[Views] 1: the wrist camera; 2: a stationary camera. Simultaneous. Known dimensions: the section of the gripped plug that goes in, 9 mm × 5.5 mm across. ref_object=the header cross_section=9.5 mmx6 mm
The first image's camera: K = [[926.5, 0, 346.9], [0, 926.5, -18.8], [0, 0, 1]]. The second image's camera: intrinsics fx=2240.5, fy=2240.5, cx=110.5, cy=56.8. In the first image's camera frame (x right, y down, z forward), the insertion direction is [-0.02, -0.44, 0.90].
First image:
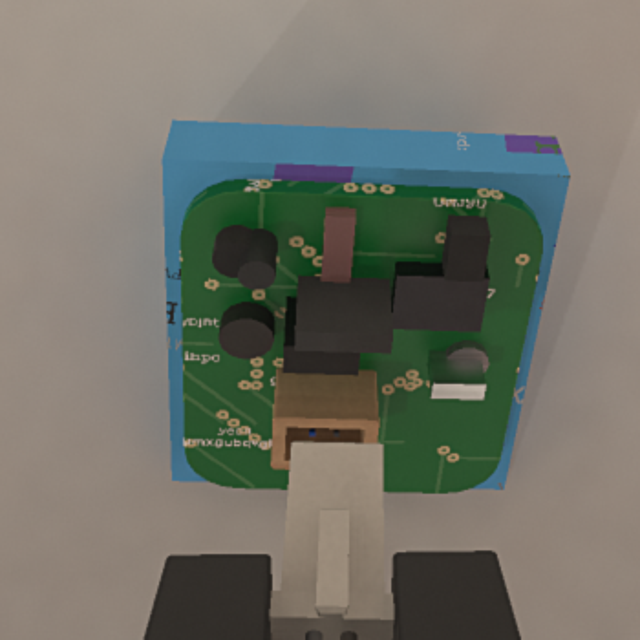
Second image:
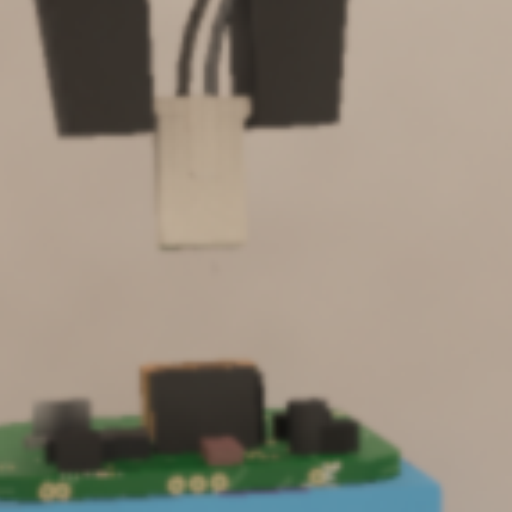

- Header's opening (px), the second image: [197, 365]
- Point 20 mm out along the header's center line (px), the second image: [188, 188]
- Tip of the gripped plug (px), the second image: [201, 247]
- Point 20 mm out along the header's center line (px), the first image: [323, 619]
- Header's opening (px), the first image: [324, 445]
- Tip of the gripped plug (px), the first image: [337, 456]
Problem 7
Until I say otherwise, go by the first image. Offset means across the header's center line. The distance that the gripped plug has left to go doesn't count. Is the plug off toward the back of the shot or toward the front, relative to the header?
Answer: Toward the front
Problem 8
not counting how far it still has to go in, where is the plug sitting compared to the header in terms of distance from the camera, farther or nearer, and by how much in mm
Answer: nearer, 16.5 mm
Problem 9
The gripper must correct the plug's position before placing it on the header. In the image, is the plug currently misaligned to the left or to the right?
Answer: To the right
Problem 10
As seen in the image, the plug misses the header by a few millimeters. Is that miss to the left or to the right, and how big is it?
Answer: To the right, 1.4 mm
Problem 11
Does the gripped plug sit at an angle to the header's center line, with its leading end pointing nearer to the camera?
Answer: Yes
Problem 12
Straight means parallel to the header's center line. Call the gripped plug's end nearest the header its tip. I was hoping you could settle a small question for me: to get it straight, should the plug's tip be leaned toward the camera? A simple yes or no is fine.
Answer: No
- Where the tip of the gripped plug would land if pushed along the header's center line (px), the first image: [336, 346]
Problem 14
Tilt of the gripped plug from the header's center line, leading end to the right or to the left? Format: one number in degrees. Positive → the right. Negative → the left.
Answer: 2.1
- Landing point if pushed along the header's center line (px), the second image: [207, 378]
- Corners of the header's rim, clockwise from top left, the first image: [286, 427], [365, 429], [361, 462], [284, 460]
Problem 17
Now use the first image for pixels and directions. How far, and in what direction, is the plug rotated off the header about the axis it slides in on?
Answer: 3.3 degrees counterclockwise
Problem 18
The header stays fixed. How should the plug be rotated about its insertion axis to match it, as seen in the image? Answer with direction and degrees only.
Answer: clockwise 3.3 degrees
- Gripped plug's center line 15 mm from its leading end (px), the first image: [332, 623]
